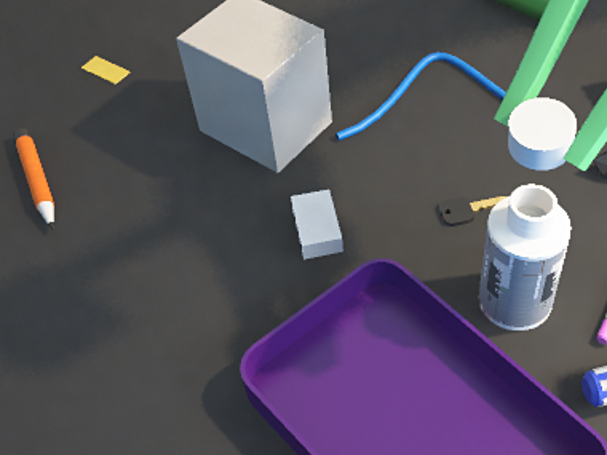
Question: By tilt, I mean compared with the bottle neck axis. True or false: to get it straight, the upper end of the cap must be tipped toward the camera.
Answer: False
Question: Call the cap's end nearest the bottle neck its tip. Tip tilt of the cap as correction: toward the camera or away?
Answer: As correction, the tip should be tilted 7° toward the camera.
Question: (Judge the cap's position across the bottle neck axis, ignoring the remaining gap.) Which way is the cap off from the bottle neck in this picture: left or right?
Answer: left
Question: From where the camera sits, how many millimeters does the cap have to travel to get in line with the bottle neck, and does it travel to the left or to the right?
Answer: 1.8 mm, to the right
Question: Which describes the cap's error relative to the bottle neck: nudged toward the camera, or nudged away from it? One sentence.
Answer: It's nudged toward the camera.
